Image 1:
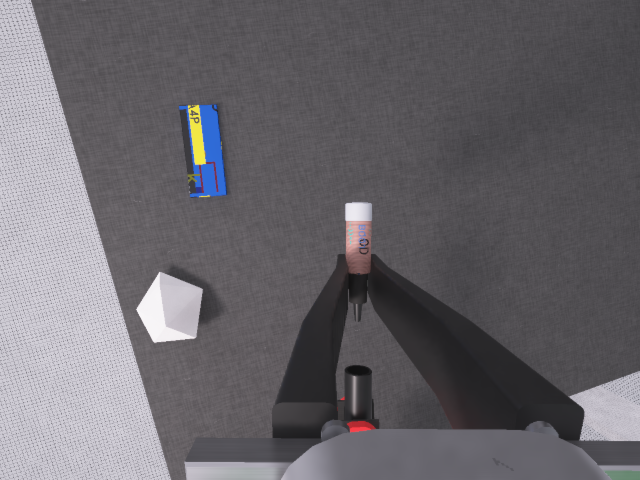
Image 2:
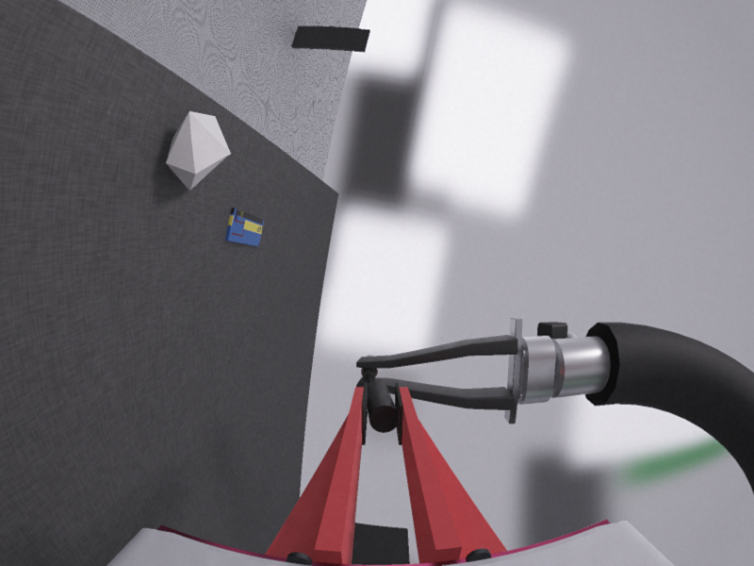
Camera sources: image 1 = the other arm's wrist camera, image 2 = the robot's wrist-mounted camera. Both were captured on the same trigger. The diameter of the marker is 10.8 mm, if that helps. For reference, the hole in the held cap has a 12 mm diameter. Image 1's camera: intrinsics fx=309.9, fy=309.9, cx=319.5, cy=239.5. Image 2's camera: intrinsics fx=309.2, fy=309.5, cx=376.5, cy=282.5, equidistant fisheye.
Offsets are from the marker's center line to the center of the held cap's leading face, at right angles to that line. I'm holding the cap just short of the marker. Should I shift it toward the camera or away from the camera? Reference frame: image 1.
I should shift it away from the camera.
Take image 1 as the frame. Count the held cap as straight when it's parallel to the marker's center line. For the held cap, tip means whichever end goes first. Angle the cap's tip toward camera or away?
toward
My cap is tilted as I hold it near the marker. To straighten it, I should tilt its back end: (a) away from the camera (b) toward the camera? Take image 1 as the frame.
a
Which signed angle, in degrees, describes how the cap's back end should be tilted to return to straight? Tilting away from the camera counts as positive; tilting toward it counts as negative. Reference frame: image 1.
+5°
